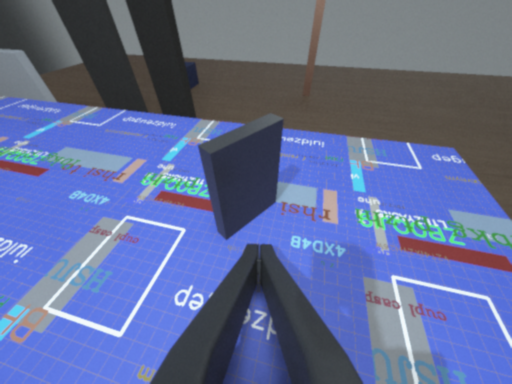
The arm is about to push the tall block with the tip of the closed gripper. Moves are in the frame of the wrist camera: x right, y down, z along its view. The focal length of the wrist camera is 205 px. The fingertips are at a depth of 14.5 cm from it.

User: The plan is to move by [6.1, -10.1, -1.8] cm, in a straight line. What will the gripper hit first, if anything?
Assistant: Nothing

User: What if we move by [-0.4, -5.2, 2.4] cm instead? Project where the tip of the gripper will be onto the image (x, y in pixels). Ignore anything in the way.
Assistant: [253, 184]

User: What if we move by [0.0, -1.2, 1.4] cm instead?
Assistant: [258, 236]
